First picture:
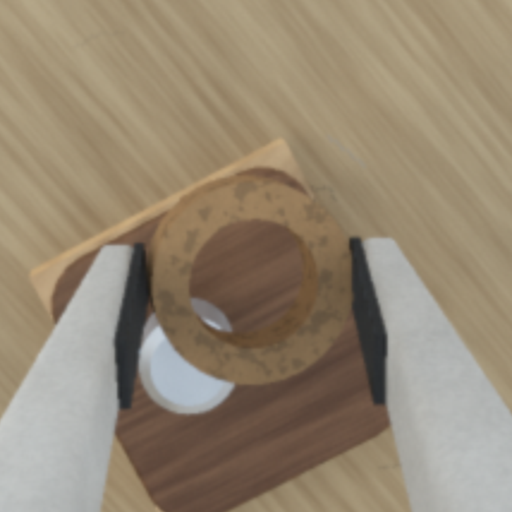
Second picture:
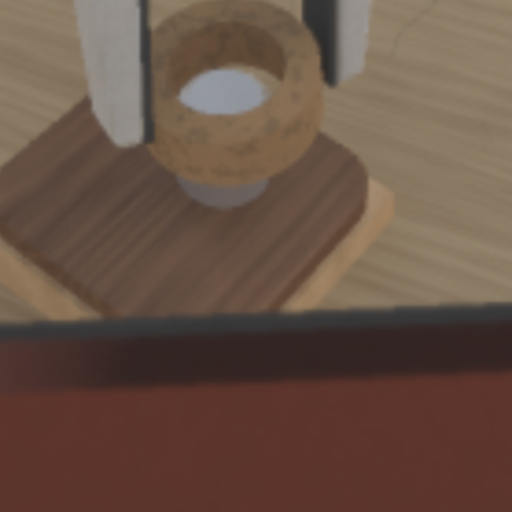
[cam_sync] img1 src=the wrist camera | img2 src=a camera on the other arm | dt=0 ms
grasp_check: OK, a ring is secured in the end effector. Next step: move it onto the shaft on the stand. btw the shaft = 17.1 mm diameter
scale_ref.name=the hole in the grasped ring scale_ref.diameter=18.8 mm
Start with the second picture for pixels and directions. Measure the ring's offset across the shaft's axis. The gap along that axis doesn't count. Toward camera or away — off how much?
21.5 mm toward the camera.

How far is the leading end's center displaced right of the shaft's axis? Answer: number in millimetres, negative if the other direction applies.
1.1

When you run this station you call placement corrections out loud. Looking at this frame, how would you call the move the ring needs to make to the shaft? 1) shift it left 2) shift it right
1

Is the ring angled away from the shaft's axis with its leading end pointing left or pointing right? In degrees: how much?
right, 6 deg
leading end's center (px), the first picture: (242, 271)
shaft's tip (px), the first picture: (188, 368)
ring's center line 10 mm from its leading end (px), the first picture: (254, 284)
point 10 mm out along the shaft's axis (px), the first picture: (189, 384)
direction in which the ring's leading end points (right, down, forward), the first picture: [-0.10, -0.12, 0.99]
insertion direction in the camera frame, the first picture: [0.01, -0.12, 0.99]
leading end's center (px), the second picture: (231, 110)
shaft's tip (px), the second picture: (225, 97)
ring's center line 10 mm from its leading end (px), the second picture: (226, 67)
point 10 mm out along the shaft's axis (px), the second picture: (227, 56)
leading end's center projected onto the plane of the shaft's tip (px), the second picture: (228, 196)
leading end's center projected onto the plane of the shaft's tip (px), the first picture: (235, 251)

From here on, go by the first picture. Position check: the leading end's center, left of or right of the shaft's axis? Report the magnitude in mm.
right, 7.8 mm

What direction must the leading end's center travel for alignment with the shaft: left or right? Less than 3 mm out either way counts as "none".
left
